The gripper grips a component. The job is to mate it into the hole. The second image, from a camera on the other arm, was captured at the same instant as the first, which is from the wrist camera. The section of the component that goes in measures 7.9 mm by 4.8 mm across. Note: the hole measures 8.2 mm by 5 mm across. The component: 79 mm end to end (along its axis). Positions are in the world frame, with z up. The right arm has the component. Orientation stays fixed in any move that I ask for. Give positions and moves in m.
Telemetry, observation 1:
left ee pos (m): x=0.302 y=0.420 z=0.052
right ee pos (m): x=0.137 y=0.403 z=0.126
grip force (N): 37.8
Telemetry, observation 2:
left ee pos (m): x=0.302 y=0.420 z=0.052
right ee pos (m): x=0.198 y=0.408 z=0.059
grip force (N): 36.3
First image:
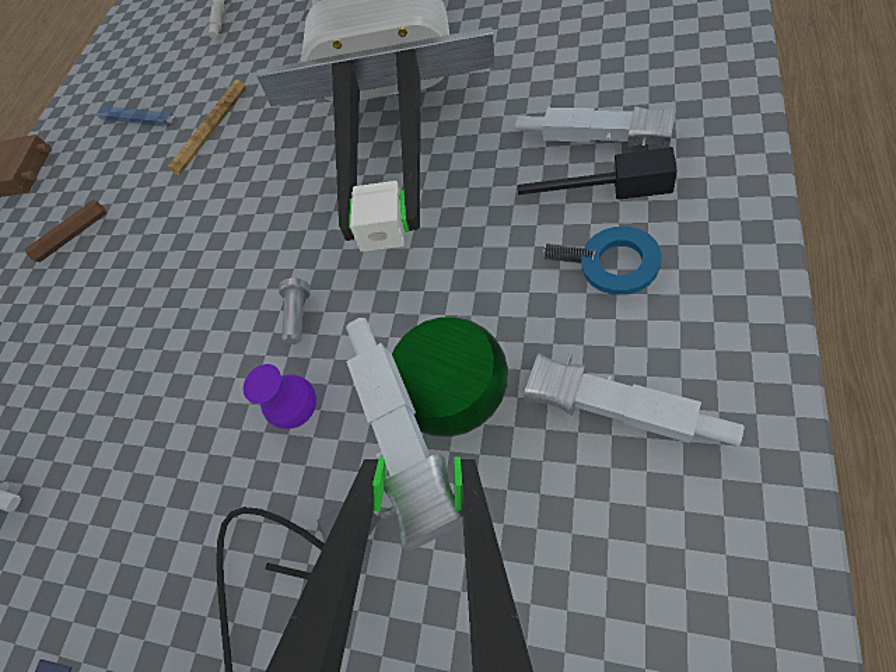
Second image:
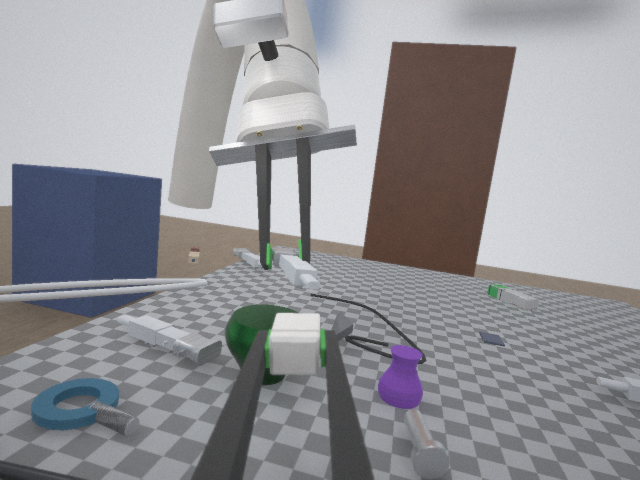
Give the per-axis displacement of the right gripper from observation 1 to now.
x=0.061 y=0.005 z=-0.067

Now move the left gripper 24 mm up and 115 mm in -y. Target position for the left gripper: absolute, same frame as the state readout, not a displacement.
x=0.302 y=0.305 z=0.076

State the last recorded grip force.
36.3 N
